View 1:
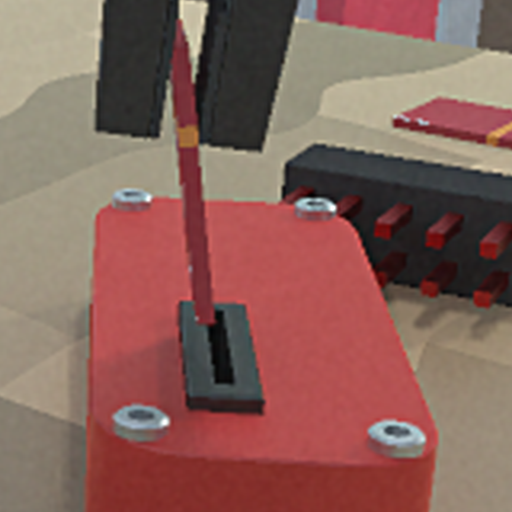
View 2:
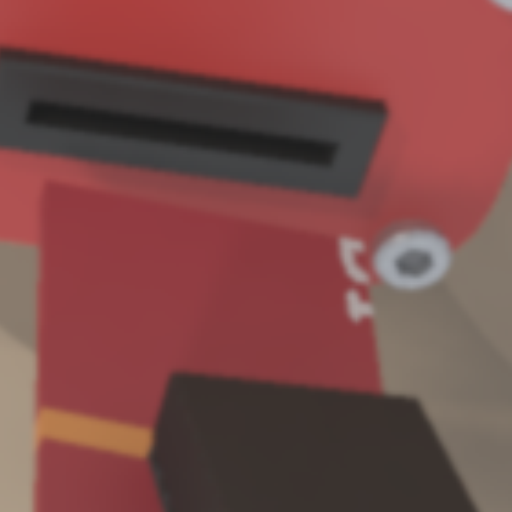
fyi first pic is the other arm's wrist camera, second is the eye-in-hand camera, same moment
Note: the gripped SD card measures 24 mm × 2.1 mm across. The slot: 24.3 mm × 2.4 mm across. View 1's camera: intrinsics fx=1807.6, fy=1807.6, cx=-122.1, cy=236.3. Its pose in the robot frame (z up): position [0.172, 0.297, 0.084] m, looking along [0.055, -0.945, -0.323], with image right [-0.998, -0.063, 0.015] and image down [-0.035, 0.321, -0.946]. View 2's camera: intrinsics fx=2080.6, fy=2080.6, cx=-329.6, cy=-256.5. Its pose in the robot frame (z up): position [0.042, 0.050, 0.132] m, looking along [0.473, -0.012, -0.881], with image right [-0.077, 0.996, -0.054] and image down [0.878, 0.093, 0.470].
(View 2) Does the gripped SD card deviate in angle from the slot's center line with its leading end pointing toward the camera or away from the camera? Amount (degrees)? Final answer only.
toward, 6.1°
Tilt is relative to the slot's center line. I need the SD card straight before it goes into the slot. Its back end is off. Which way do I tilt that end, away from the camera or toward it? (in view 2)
Toward the camera.
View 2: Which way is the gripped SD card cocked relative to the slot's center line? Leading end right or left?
right
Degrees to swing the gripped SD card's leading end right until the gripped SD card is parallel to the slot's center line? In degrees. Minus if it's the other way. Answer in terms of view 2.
-8.0
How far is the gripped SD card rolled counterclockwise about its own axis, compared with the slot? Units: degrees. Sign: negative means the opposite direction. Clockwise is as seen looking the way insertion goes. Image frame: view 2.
0.0
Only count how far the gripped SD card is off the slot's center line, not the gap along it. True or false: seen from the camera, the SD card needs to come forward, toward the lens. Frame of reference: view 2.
True
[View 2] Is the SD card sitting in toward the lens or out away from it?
out
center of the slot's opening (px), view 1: (219, 345)
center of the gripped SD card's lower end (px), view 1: (201, 296)
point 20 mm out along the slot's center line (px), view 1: (232, 187)
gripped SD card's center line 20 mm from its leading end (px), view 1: (185, 133)
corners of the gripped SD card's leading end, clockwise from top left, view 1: (188, 271), (204, 269), (215, 324), (196, 325)
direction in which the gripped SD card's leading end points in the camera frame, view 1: [0.13, 0.97, 0.22]
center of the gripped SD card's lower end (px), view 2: (199, 217)
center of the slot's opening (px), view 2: (181, 133)
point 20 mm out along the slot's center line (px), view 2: (228, 316)
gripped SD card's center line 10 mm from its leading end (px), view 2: (205, 324)
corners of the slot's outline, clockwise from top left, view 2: (30, 99), (340, 143), (331, 167), (24, 123)
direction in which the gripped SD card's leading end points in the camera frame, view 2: [0.15, -0.59, 0.80]
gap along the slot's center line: 6.5 mm
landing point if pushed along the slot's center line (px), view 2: (185, 162)
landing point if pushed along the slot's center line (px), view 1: (197, 346)
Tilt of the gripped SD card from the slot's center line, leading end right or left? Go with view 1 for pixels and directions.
right
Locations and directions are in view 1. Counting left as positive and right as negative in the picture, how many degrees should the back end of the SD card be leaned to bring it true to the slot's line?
-9.3°
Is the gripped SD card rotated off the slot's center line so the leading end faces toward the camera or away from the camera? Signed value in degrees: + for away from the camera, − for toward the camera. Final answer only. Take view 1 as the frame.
-4.0
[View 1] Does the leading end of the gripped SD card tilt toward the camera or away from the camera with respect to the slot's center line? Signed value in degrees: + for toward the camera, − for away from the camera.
4.0
